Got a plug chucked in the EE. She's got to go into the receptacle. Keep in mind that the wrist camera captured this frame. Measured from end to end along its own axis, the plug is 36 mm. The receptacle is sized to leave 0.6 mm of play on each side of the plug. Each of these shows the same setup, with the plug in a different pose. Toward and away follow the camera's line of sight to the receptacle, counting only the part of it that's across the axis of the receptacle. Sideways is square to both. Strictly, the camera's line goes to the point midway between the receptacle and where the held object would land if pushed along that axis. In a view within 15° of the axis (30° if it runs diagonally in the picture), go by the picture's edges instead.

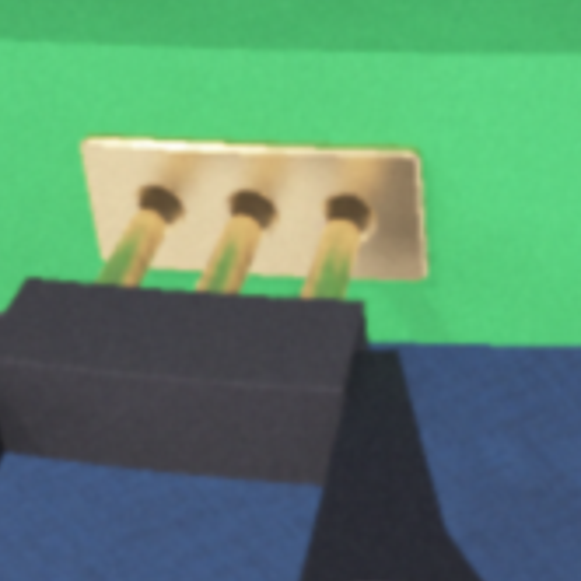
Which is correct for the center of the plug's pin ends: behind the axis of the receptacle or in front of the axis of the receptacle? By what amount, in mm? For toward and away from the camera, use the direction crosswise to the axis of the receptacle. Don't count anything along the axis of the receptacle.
0.0 mm
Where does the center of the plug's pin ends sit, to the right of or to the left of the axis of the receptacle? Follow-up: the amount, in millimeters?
0.0 mm
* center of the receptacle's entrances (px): [250, 214]
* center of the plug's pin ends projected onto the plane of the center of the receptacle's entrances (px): [250, 214]

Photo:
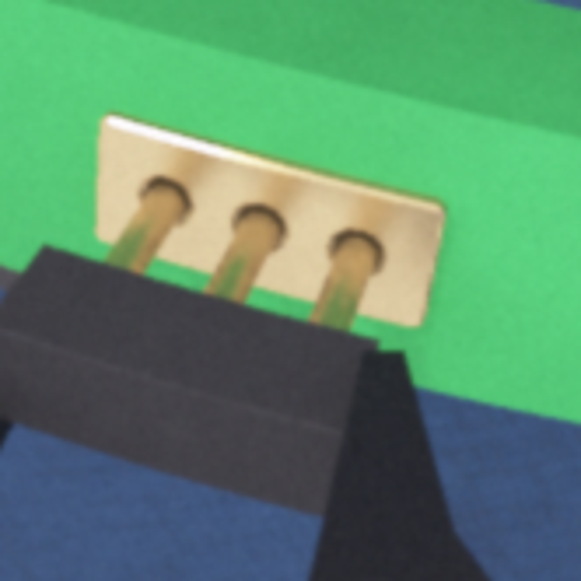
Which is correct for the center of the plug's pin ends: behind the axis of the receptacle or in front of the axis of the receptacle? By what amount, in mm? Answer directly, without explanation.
0.1 mm in front
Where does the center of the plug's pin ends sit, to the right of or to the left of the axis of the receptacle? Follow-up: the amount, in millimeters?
0.1 mm right
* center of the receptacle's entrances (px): [259, 228]
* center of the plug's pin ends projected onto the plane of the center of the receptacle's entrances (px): [260, 228]

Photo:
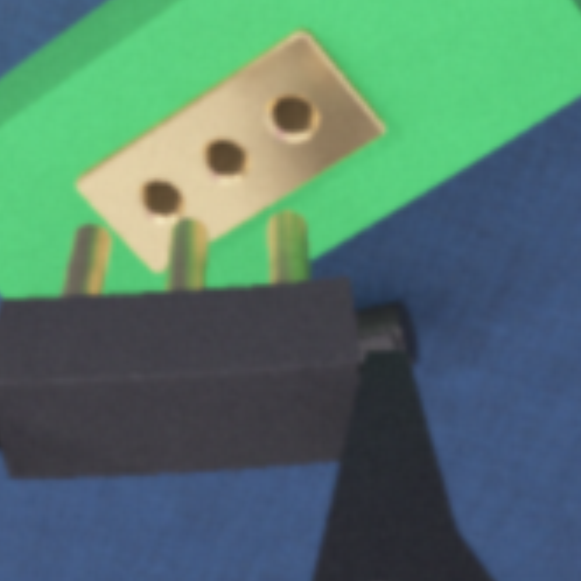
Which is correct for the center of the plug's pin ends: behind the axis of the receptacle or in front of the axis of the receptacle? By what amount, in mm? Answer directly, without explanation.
2.5 mm in front
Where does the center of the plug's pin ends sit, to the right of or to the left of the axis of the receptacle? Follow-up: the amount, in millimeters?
1.4 mm left
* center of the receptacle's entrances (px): [224, 161]
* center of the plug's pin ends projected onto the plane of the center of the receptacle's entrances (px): [220, 143]

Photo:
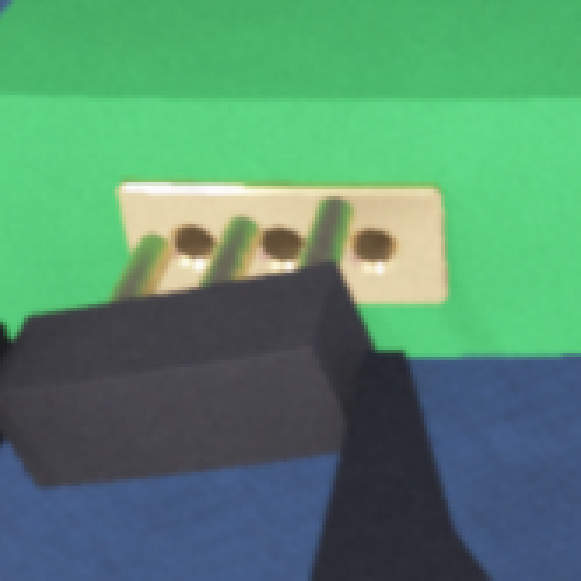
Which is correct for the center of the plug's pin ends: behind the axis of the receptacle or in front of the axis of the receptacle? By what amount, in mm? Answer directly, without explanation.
9.3 mm in front
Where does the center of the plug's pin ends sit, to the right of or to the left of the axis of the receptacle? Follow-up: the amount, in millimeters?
5.2 mm left
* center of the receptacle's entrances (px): [281, 248]
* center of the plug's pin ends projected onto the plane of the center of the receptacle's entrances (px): [258, 182]

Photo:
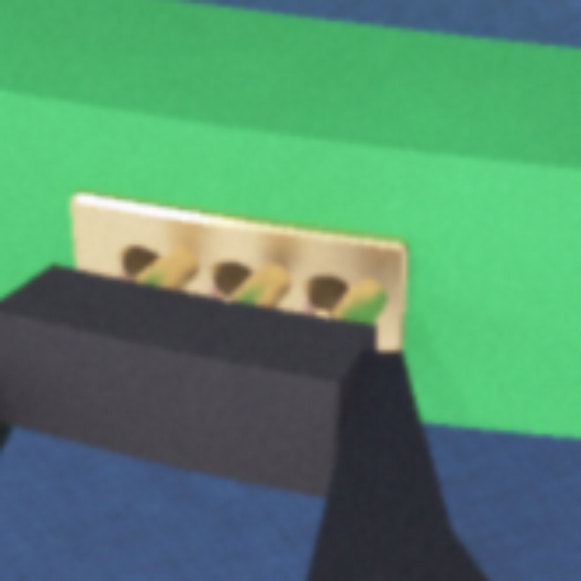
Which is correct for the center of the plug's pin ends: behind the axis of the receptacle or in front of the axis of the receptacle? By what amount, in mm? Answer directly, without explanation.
4.5 mm in front
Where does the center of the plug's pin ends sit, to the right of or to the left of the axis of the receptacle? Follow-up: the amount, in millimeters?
4.4 mm right
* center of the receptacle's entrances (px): [233, 284]
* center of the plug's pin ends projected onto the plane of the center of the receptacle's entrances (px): [277, 271]

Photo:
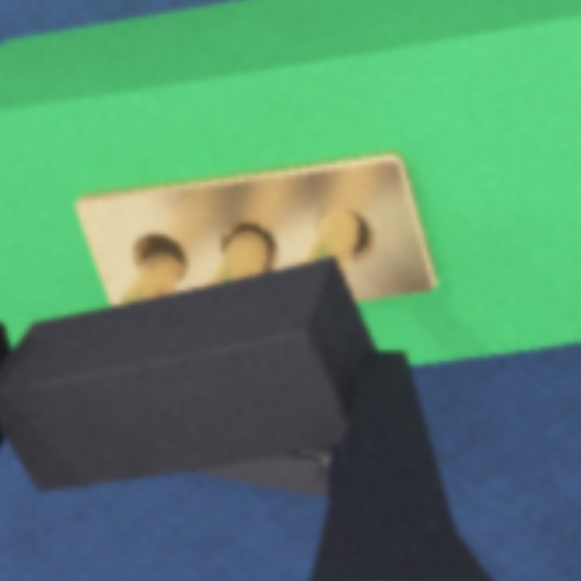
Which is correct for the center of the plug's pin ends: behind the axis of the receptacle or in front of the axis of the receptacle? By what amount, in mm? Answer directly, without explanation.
0.1 mm in front
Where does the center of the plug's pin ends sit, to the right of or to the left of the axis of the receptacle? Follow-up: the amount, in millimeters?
0.0 mm
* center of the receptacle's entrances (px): [249, 248]
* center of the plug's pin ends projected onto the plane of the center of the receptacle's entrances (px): [250, 248]

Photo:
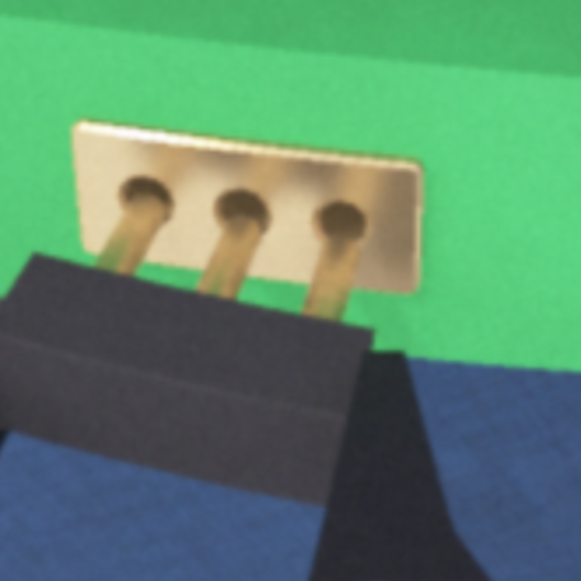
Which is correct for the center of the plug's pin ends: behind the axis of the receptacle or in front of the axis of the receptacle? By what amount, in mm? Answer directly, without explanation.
2.3 mm behind
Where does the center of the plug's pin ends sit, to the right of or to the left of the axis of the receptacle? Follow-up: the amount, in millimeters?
0.9 mm right
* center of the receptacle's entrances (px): [242, 214]
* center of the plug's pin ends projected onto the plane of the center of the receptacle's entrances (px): [243, 231]

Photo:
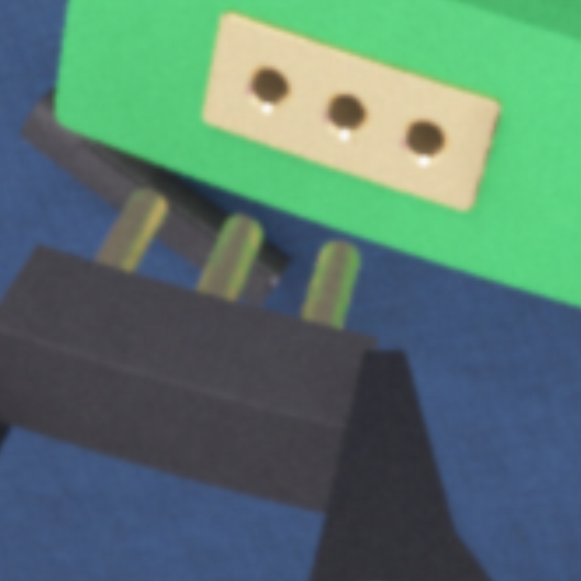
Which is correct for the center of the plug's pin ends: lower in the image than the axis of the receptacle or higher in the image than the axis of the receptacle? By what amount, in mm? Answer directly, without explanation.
0.5 mm higher
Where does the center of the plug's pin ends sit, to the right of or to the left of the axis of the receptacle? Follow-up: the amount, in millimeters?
2.4 mm left
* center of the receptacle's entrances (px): [345, 115]
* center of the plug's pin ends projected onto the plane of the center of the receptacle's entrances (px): [328, 110]
